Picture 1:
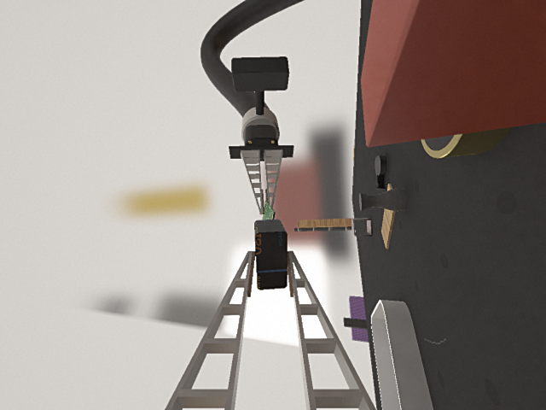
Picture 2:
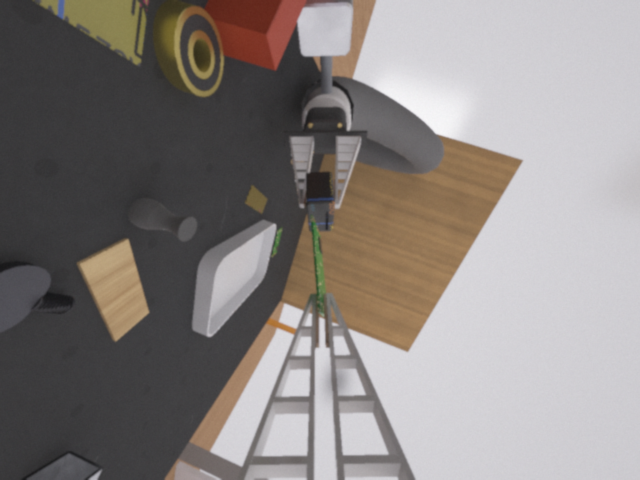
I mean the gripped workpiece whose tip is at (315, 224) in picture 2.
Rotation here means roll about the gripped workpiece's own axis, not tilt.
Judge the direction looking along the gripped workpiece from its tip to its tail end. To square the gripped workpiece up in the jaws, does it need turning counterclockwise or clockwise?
Counterclockwise
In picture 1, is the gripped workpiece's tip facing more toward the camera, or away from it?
Toward
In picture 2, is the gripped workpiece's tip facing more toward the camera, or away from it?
Away
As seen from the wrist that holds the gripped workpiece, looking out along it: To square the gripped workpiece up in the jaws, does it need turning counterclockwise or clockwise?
Clockwise
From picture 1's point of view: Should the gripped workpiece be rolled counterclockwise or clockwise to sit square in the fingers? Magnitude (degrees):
Counterclockwise, 11°
